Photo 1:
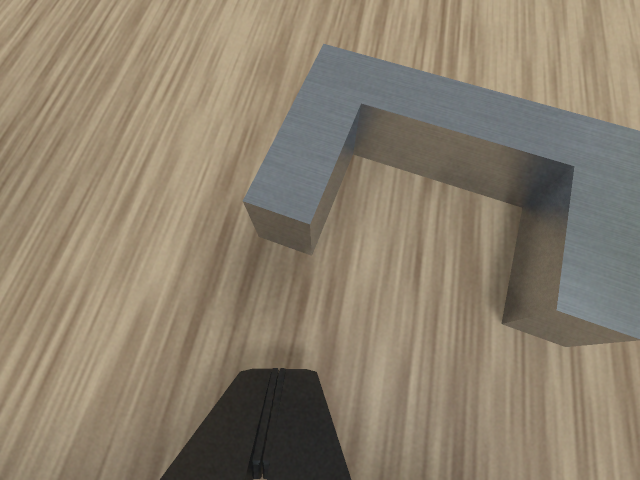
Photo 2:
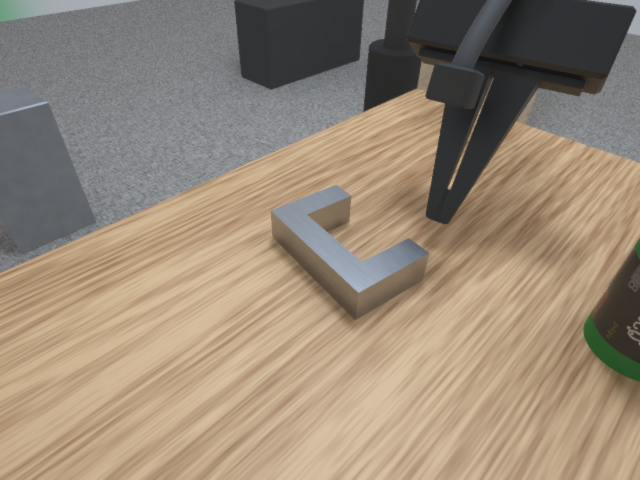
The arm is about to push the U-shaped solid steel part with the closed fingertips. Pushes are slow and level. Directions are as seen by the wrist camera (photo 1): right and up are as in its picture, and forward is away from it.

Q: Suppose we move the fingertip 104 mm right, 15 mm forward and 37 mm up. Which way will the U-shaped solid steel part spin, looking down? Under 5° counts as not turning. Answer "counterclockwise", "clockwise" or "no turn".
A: counterclockwise
